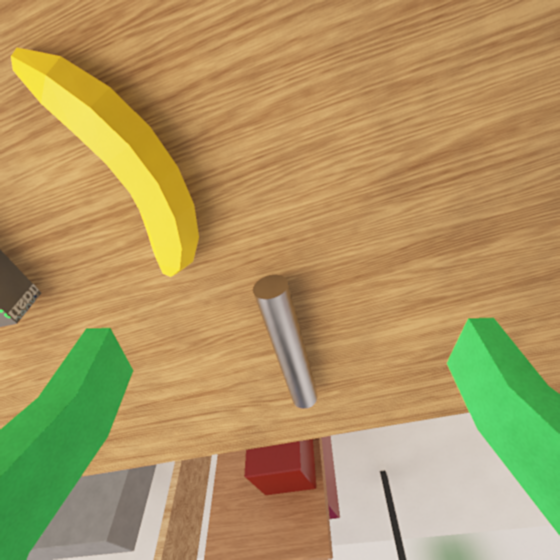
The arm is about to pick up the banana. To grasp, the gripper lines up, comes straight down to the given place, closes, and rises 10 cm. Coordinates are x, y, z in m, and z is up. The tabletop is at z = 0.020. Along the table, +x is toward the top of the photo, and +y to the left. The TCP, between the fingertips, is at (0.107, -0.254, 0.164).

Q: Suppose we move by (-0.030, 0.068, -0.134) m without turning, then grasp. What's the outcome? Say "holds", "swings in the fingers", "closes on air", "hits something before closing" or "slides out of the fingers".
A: holds
